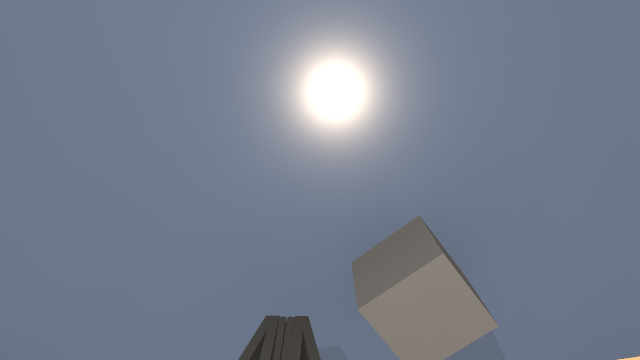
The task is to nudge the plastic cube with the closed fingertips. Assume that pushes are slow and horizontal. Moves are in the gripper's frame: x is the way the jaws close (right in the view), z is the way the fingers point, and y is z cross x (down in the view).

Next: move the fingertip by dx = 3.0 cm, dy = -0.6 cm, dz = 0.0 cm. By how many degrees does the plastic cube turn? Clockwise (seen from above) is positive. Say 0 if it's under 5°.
-10

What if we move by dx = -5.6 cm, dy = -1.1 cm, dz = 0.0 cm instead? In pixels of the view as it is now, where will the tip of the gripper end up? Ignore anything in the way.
[88, 298]
